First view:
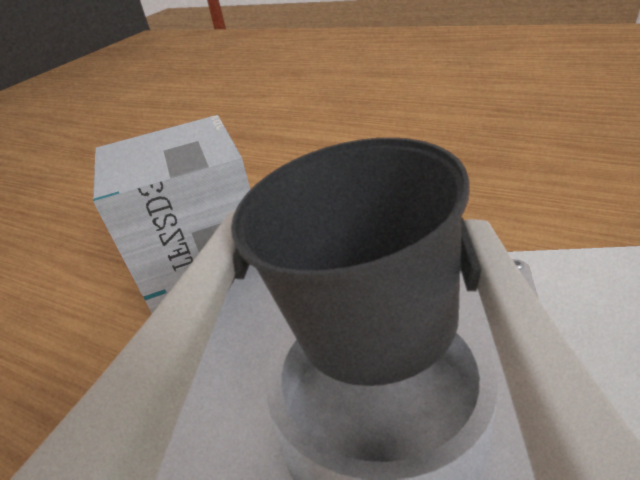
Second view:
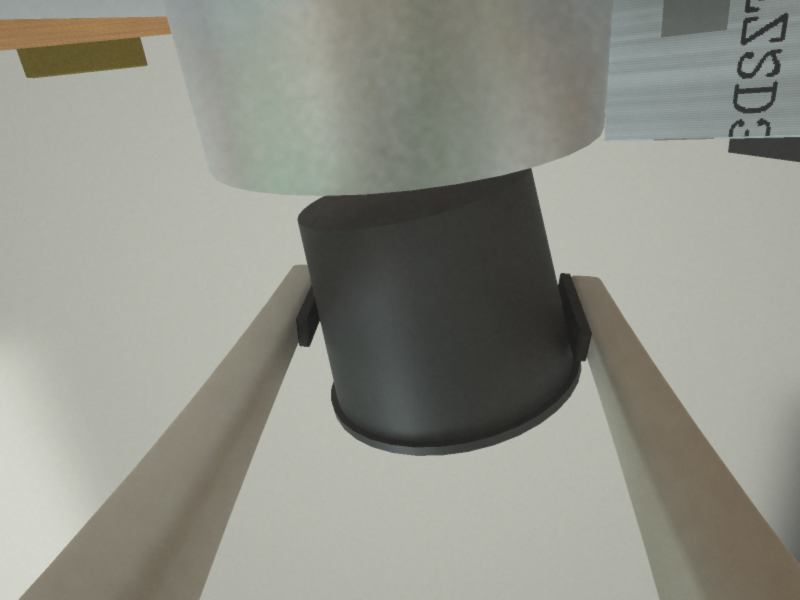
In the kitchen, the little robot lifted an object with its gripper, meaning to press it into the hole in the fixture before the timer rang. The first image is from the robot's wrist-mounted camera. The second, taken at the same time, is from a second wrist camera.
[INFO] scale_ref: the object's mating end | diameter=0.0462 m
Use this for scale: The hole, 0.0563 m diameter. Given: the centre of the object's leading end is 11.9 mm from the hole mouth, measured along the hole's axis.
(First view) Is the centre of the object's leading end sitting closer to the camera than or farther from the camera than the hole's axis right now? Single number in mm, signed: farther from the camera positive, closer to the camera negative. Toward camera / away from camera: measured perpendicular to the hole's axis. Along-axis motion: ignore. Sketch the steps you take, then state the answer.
The first view: leading end at [376, 317], hole at [377, 368]
The second view: leading end at [411, 188], hole at [402, 135]
Let g be the gap along the axis, d the offset away from the first view's camera, and s the offset to the right in the first view
s ≈ 0.7 mm
In the first view it looks 14.3 mm out along the axis: 0.65 g + 0.76 d = 14.3
In the second view it looks 10.0 mm out along the axis: 0.98 g - 0.19 d - 0.03 s = 10.0
Solving: g = 11.9 mm, d = 8.6 mm
=> 8.6
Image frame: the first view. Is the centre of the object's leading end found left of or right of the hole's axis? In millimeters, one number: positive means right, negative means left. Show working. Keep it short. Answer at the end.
Leading end at [376, 317], hole at [377, 368]
Gap along the axis ≈ 11.9 mm
Pushed straight in, it lands at [378, 346]
Its miss has a component of 2.2 px right
Scale that way ≈ 3.39 px/mm
Offset = 2.2 / 3.39 = 0.6 mm
=> 0.6
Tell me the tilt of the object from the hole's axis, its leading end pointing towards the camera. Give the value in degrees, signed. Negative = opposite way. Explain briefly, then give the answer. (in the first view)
If it were straight, the object would be seen about 46° from end-on
It's seen about 44° from end-on
Its tail end leans 46 - 44 = 2° closer to the camera, so its leading end points farther from the camera
=> -2
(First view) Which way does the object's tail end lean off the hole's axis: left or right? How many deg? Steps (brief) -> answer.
Leading end at [376, 317]
30 mm back along its center line: [355, 236]
If it were straight, that would be at [370, 230]
The difference has a component of 15.4 px left
At about 3.97 px/mm, that's 15.4 / 3.97 = 3.9 mm
Its tail end leans asin(3.9 / 30) = 7° that way, so its leading end points right
=> 7° left
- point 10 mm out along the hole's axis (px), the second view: [408, 191]
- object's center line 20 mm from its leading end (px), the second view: [431, 279]
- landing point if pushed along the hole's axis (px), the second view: [405, 125]
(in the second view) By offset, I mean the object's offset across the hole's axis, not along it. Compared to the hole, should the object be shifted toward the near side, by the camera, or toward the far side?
Toward the near side, 8.6 mm.
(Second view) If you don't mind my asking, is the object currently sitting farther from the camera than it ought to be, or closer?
farther
